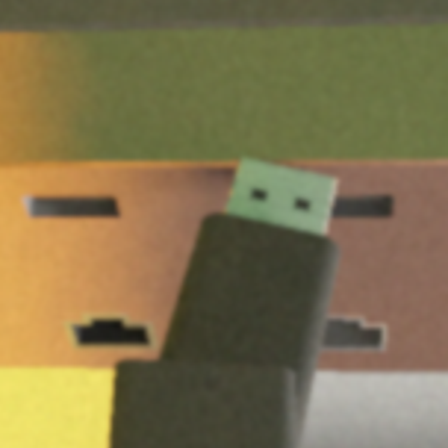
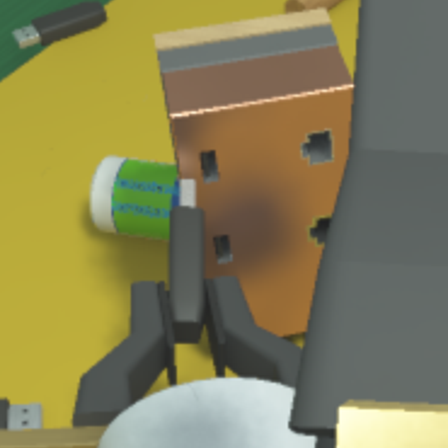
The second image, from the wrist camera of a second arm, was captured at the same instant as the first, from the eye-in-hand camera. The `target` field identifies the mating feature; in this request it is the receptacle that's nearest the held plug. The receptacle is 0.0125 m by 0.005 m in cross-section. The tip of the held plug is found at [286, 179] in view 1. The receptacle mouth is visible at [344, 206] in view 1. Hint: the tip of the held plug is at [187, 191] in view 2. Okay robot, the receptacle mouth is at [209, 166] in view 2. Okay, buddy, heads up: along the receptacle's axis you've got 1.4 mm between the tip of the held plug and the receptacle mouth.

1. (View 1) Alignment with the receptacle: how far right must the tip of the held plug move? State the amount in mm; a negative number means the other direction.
7.3
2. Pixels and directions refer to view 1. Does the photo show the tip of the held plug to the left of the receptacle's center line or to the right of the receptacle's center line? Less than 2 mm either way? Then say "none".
left
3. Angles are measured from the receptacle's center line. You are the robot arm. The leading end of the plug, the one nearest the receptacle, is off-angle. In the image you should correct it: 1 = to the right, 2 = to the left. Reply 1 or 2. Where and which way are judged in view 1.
2
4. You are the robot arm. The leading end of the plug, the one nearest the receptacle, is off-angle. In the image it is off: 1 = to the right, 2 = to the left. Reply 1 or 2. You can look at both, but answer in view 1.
1
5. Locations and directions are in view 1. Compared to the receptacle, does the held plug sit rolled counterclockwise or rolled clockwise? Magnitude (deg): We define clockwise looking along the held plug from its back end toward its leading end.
9° clockwise
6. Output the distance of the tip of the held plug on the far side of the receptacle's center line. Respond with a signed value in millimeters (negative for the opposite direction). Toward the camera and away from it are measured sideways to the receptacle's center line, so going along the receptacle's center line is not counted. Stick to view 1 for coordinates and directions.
-7.8
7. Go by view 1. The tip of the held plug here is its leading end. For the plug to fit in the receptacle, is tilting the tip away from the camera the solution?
No
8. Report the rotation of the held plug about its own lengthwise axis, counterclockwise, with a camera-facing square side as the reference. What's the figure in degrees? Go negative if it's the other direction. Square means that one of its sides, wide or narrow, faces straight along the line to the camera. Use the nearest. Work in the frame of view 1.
3
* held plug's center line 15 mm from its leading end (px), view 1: [263, 269]
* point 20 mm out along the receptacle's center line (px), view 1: [344, 343]
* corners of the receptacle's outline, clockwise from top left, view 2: [198, 152], [215, 149], [219, 180], [203, 183]
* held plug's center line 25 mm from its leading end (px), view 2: [186, 257]
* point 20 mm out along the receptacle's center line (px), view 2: [219, 209]
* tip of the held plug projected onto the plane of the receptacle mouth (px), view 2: [187, 188]
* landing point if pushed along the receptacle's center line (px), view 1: [287, 170]
